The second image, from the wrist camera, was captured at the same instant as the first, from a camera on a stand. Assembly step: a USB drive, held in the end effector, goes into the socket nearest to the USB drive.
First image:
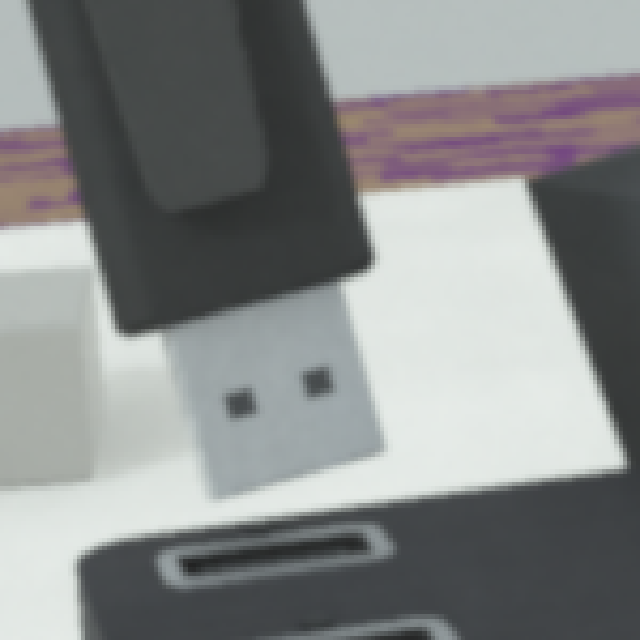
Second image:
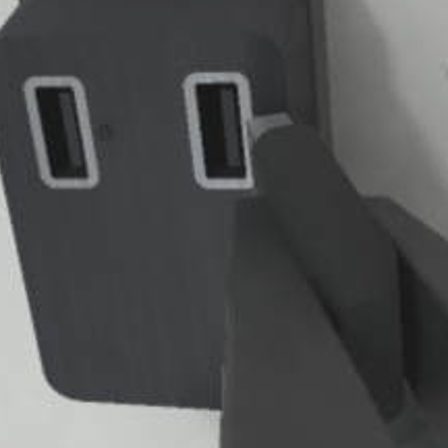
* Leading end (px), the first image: (297, 478)
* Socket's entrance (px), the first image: (275, 554)
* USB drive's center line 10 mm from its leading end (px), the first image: (257, 333)
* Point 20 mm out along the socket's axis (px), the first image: (254, 255)
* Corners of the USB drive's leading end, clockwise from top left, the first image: (205, 504), (377, 454), (389, 451), (213, 502)
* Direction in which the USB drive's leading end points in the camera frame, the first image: [0.28, 0.96, -0.09]
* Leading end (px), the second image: (271, 166)
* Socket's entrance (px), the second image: (221, 131)
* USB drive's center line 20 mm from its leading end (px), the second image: (308, 237)
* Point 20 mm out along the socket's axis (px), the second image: (184, 227)
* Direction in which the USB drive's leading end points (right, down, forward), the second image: [-0.01, -0.38, 0.92]
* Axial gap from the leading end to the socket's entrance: 3.0 mm
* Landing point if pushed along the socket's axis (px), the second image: (275, 153)
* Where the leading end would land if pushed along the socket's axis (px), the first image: (300, 521)
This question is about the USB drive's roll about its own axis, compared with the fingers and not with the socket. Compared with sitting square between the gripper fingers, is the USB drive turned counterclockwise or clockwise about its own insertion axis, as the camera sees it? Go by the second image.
Counterclockwise
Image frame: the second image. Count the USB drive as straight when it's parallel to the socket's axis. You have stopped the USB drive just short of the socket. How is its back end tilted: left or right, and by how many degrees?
Right, 15°
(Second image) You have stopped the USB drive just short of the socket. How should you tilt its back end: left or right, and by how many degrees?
Left, 15°
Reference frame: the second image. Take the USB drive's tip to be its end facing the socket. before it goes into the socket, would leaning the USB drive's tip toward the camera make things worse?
no
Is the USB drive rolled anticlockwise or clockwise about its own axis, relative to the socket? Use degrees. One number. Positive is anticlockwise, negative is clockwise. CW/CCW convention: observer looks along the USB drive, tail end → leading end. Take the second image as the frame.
+1
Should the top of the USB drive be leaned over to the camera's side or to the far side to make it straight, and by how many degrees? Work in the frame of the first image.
To the camera's side, 18 degrees.
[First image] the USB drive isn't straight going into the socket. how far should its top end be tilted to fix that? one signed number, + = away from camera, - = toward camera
-18°
